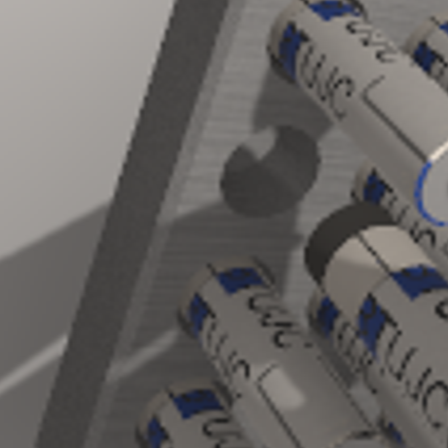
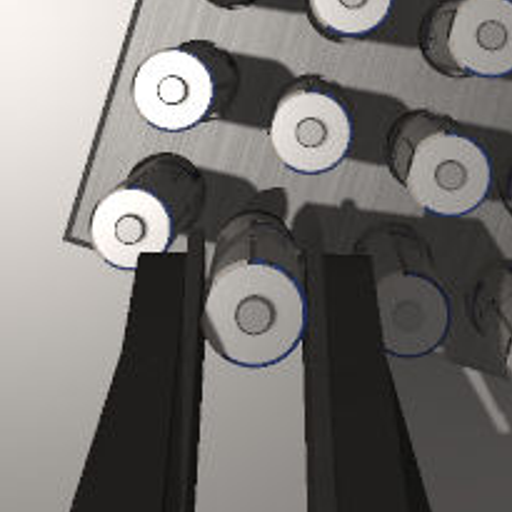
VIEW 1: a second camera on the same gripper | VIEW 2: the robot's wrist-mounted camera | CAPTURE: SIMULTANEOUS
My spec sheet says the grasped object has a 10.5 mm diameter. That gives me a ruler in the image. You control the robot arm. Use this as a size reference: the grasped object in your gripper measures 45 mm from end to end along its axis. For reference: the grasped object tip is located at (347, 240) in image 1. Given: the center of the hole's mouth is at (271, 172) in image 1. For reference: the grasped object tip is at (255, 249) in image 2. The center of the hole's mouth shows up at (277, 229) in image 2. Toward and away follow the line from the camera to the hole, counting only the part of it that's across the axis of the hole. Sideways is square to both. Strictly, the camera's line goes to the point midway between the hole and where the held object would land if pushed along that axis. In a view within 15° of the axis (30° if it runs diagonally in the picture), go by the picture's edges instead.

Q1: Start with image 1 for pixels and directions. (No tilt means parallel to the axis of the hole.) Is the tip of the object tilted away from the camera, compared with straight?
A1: No

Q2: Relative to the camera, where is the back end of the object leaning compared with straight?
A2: Away from the camera

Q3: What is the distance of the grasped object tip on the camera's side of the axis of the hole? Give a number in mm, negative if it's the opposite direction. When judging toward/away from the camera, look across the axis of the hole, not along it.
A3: 2

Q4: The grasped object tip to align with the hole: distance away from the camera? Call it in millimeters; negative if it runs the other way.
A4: 2

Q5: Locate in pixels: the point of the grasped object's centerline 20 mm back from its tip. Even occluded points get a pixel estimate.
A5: (443, 355)

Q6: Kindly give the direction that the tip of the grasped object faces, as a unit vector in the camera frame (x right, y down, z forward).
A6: [-0.56, -0.49, 0.67]

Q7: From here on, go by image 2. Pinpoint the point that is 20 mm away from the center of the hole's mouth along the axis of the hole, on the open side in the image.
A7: (272, 252)

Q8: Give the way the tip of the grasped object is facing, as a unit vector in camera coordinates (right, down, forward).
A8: [-0.02, 0.08, 1.00]

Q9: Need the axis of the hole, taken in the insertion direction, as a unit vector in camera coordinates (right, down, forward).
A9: [0.03, 0.05, 1.00]

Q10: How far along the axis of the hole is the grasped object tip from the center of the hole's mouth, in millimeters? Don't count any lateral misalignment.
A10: 19 mm

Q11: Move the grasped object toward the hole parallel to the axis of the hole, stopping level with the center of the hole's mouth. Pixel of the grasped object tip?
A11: (261, 227)

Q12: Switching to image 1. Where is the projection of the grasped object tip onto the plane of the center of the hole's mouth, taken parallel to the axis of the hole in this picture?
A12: (274, 154)
